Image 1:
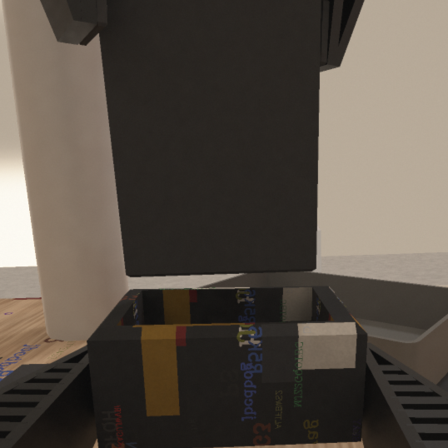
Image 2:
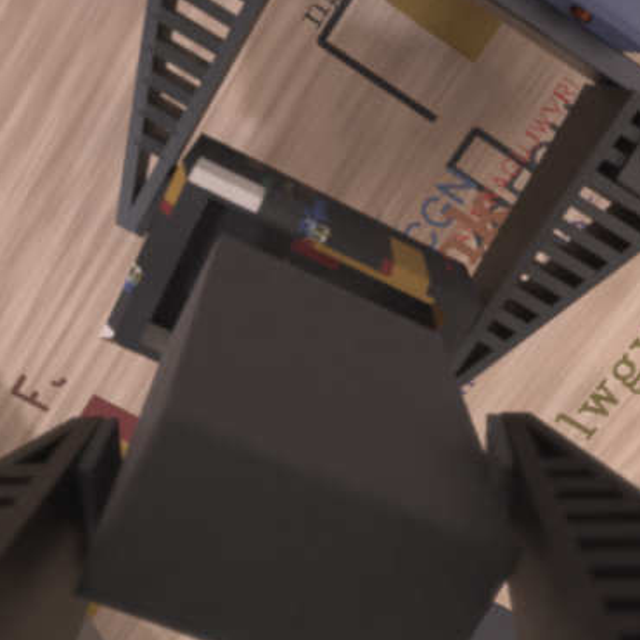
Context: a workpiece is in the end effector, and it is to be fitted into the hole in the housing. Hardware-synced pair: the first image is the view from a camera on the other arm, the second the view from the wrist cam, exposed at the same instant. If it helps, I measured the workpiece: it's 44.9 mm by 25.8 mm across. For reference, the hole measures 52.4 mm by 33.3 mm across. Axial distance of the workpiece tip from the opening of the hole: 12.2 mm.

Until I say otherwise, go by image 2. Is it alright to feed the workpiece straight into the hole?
Yes. It's lined up and straight, so push it straight in.

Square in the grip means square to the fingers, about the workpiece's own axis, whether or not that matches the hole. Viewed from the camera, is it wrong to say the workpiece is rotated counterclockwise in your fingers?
Yes
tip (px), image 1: (223, 262)
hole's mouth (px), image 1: (227, 303)
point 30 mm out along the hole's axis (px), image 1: (225, 192)
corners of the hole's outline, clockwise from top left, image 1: (142, 290), (312, 287), (334, 321), (116, 325)
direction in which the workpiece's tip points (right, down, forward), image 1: [0.01, 0.95, 0.31]
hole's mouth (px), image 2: (295, 327)
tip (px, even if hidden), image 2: (302, 342)
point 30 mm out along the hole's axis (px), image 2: (287, 390)
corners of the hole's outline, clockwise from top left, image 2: (208, 196), (449, 313), (373, 445), (139, 342)
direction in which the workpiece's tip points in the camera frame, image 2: [-0.10, -0.32, 0.94]
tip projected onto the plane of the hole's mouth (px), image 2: (304, 319)
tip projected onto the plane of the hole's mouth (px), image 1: (224, 306)
